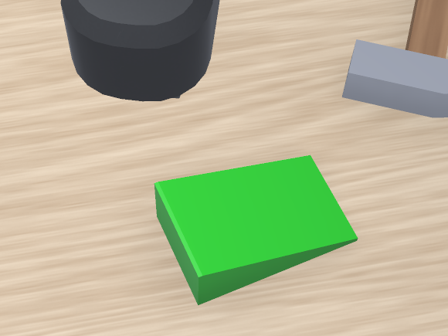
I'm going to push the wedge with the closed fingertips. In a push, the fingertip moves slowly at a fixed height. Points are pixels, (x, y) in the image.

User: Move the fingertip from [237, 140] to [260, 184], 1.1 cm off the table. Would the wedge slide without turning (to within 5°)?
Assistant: No.
